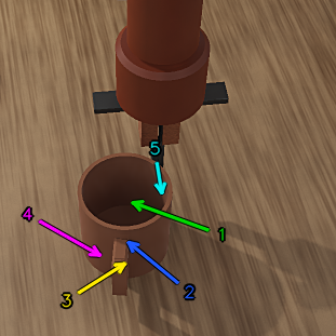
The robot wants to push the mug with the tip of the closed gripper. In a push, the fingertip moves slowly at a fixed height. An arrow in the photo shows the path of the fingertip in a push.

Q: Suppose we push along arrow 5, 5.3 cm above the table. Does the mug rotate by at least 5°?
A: Yes
